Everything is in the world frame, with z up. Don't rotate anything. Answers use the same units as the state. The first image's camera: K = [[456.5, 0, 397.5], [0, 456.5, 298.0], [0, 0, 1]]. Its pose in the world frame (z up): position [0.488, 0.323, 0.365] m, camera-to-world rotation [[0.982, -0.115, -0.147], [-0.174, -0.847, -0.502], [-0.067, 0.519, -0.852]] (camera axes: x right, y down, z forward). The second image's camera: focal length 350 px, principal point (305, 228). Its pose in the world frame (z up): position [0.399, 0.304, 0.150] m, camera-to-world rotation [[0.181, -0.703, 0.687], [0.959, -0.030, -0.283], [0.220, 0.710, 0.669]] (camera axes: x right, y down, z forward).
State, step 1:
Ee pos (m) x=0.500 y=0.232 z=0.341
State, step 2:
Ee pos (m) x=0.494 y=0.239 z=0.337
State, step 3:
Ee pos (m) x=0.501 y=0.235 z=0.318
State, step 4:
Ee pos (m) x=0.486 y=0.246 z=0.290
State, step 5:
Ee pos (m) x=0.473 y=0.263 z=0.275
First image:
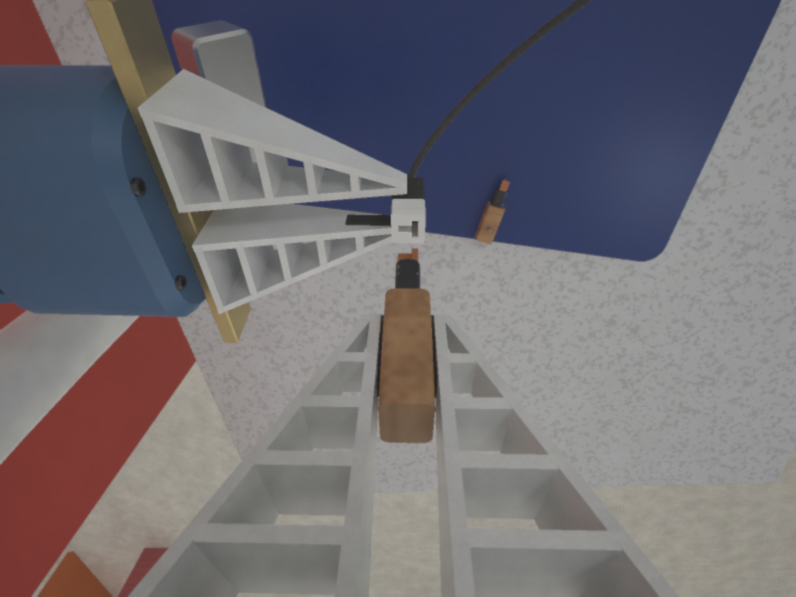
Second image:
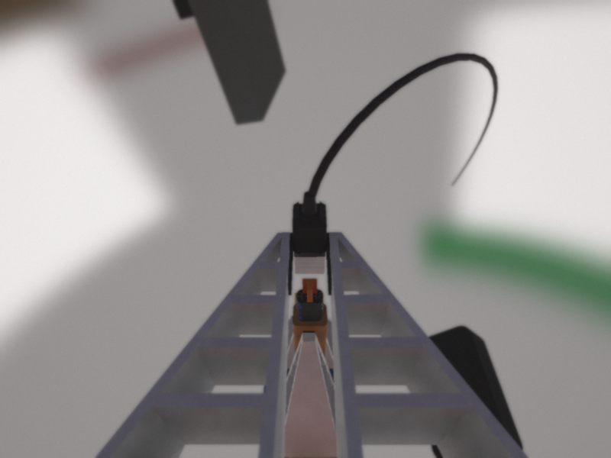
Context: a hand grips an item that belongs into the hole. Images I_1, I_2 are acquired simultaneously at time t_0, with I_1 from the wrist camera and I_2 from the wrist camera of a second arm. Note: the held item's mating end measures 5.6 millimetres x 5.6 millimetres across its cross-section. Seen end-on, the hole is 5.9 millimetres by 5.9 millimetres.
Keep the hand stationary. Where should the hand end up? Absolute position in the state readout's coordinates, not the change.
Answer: x=0.473 y=0.263 z=0.275
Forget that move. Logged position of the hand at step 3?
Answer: x=0.501 y=0.235 z=0.318
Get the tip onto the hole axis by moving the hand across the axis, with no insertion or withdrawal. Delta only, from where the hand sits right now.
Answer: x=0.000 y=0.000 z=0.000
